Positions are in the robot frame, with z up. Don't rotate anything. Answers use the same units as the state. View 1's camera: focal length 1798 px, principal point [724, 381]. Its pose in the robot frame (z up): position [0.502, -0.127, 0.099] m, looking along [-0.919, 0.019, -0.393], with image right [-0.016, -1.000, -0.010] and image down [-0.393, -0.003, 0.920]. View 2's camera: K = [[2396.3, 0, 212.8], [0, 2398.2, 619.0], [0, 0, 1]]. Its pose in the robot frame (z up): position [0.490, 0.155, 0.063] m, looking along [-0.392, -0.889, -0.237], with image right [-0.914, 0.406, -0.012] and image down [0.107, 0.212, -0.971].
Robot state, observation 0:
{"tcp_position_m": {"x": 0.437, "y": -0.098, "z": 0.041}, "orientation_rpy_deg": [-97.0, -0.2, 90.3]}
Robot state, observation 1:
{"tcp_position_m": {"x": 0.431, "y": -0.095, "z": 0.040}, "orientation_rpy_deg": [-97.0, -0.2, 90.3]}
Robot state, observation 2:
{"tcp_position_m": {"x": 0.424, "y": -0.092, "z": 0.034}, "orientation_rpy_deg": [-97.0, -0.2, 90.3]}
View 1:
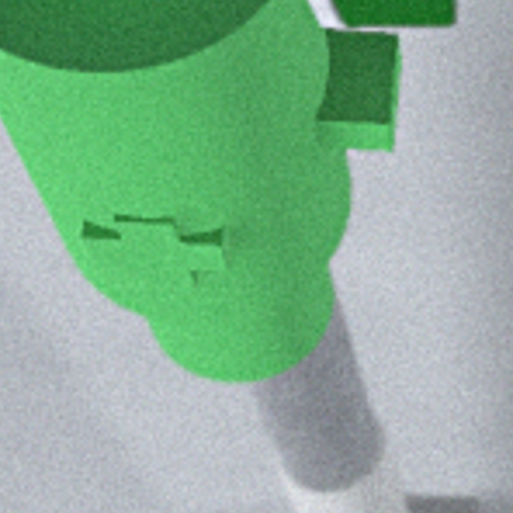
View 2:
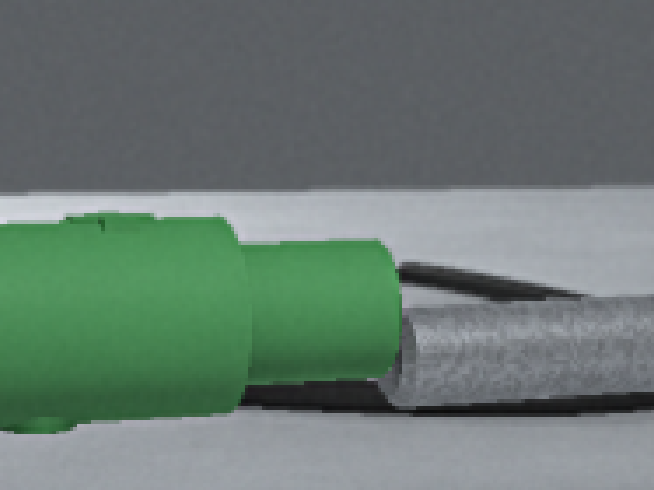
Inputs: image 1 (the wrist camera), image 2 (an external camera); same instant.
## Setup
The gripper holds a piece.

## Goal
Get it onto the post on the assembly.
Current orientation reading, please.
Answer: [-97.0, -0.2, 90.3]

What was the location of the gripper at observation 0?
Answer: {"x": 0.437, "y": -0.098, "z": 0.041}

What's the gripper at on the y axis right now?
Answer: -0.092 m

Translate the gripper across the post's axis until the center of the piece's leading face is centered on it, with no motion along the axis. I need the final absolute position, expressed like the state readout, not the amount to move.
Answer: {"x": 0.424, "y": -0.092, "z": 0.028}
